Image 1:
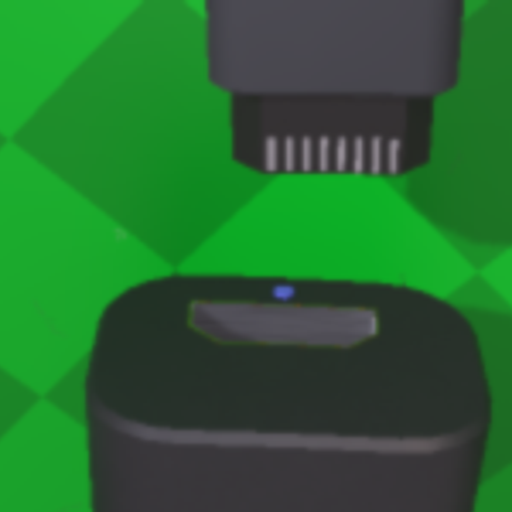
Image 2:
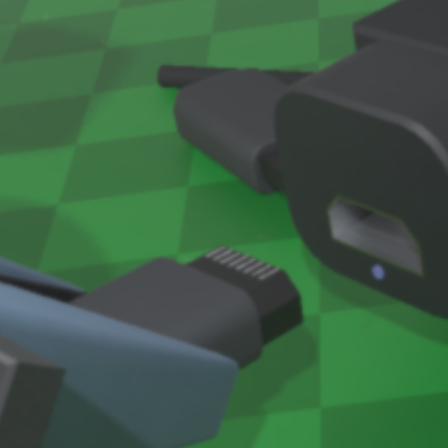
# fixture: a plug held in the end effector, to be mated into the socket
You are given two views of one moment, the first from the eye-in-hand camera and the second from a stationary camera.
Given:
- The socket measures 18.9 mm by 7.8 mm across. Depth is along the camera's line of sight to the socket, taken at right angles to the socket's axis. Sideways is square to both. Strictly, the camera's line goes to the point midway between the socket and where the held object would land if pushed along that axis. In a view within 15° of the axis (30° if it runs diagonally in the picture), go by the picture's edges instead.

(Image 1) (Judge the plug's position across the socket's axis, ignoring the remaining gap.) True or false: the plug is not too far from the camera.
True

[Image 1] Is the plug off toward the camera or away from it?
toward

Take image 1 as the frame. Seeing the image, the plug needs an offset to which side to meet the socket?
The left

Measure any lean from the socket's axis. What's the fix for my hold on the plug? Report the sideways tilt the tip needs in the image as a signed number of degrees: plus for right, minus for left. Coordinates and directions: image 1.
-3°

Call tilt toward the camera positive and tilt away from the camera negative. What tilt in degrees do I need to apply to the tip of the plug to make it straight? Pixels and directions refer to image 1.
+4°

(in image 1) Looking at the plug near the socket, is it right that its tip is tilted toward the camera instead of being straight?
No
